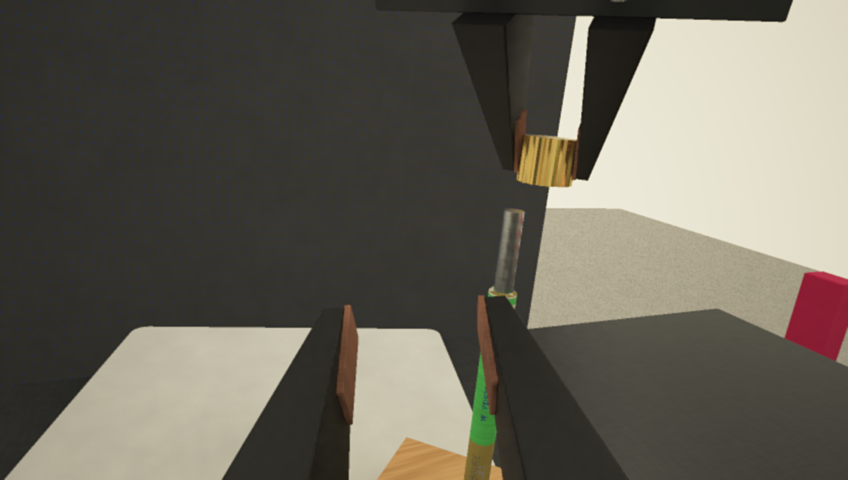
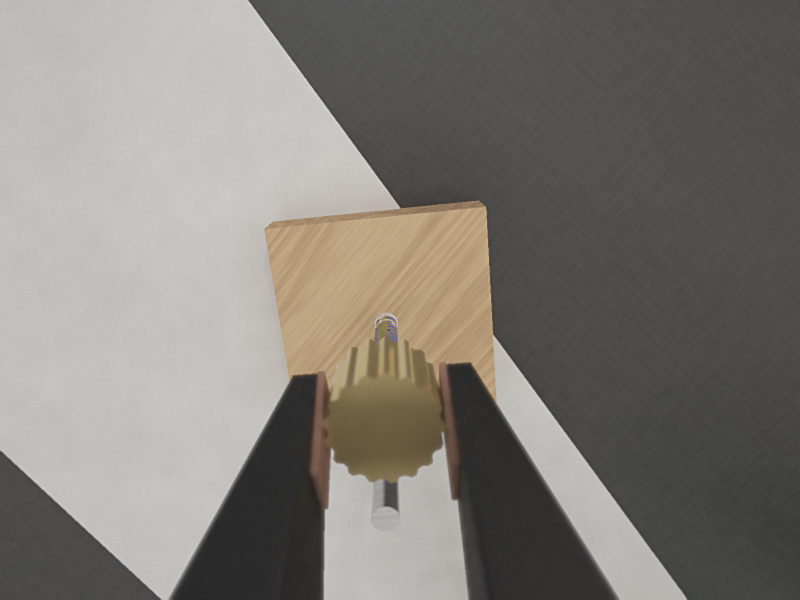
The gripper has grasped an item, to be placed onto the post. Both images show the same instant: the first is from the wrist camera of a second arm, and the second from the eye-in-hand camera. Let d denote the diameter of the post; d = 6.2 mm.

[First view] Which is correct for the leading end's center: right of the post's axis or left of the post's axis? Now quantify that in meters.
0.0082 m right
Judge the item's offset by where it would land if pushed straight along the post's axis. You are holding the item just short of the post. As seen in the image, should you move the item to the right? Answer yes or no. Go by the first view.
No
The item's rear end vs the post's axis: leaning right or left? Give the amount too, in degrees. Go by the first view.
0.1 degrees left
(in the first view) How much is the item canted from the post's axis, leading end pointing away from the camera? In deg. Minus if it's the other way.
-0.2
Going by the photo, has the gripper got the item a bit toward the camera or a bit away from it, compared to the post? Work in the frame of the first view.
A bit away from the camera, 32.4 mm.
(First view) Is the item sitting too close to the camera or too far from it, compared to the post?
Too far
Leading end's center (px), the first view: [544, 182]
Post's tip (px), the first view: [514, 210]
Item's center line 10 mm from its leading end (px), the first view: [548, 154]
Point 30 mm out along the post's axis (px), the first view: [528, 110]
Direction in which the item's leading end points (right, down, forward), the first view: [-0.09, 0.96, 0.27]
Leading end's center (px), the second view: [384, 386]
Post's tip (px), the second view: [385, 519]
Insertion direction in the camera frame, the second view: [-0.02, -0.29, 0.96]
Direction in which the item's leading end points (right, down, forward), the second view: [-0.02, -0.29, 0.96]
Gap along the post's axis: 0.0054 m
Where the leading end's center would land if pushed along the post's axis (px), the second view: [385, 374]
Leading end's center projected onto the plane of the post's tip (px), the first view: [541, 197]
